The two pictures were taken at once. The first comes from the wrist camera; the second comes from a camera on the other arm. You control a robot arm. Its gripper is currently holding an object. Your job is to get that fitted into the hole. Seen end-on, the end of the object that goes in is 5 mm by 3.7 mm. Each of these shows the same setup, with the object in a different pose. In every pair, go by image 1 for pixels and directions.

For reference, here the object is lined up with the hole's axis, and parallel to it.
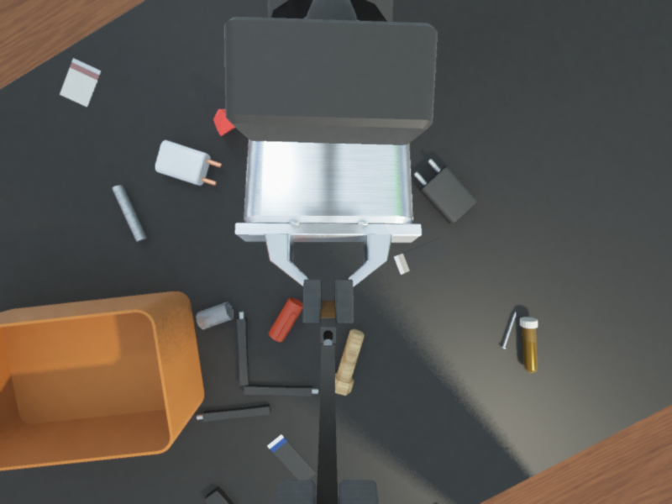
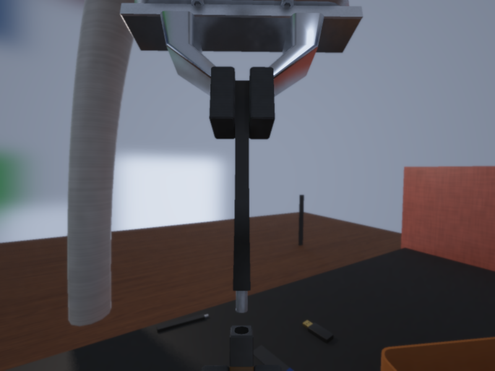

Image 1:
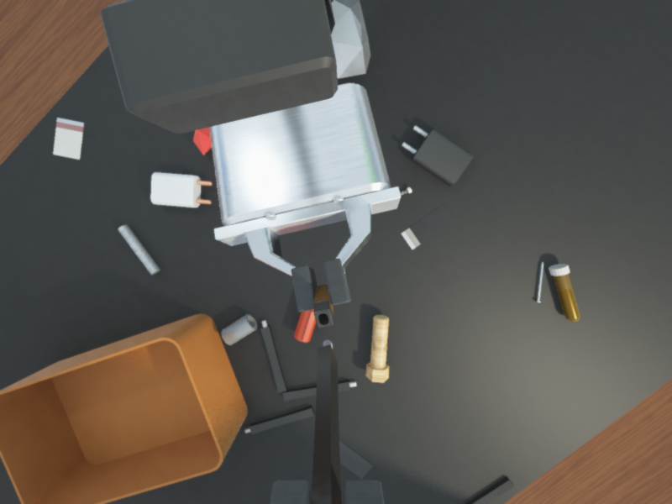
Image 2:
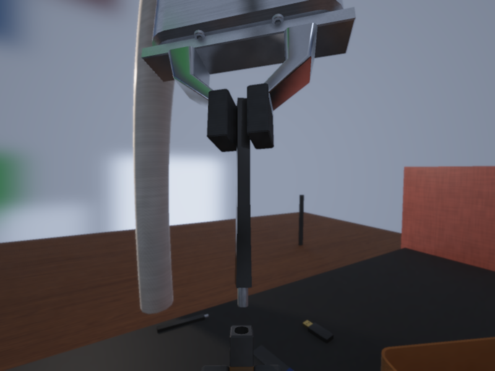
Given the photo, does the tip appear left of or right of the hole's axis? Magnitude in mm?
2.0 mm right
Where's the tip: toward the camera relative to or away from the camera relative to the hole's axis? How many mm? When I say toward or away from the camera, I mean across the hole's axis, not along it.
9.6 mm away

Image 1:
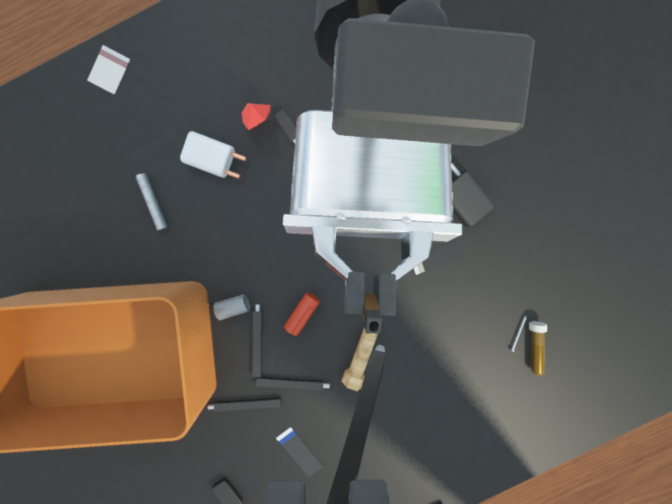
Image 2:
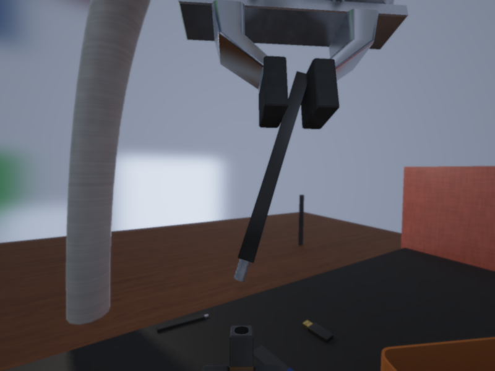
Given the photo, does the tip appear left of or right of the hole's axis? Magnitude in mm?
0.4 mm right
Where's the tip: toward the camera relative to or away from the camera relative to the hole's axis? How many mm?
1.6 mm away

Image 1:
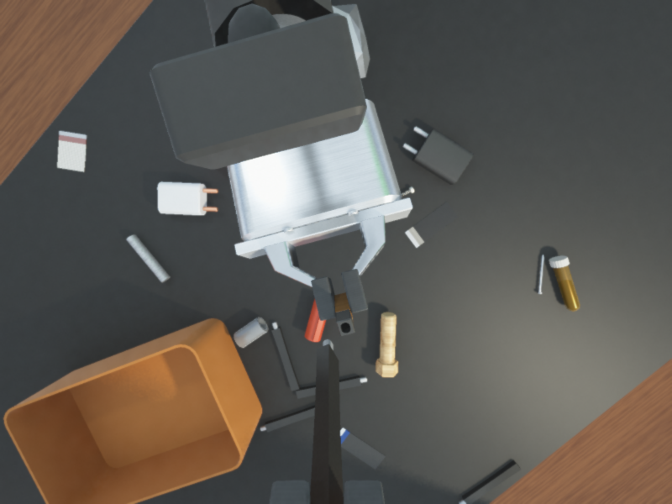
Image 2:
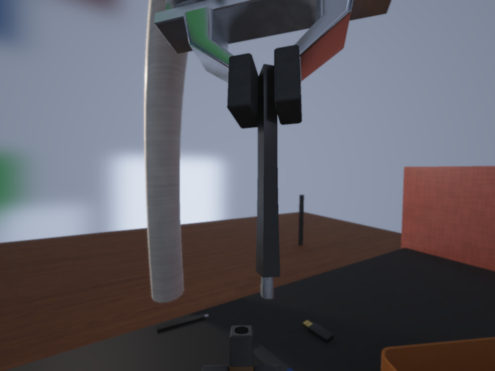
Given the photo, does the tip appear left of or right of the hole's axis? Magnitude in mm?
8.2 mm left
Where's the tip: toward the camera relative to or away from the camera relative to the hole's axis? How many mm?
0.2 mm away

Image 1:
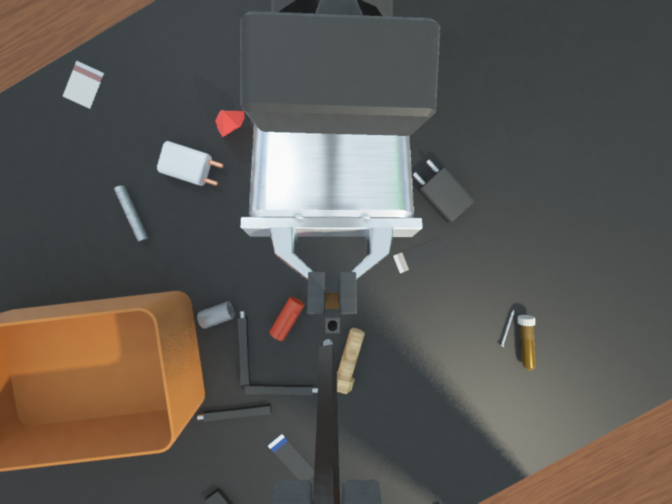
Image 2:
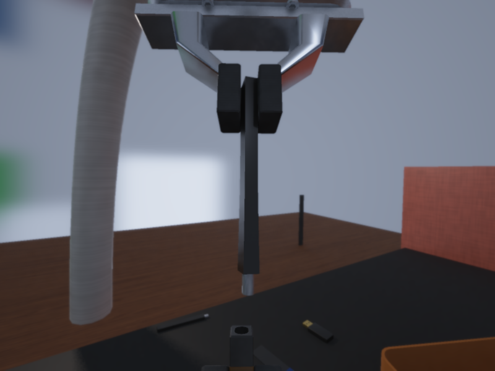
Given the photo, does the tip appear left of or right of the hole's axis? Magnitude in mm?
2.2 mm left
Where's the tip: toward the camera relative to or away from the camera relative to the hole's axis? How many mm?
2.4 mm away
